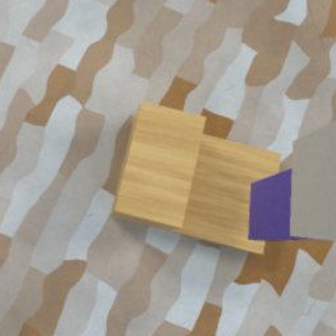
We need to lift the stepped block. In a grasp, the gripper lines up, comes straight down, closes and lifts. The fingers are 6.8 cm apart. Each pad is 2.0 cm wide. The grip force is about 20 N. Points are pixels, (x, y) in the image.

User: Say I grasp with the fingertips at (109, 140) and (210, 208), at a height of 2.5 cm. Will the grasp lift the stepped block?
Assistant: Yes.
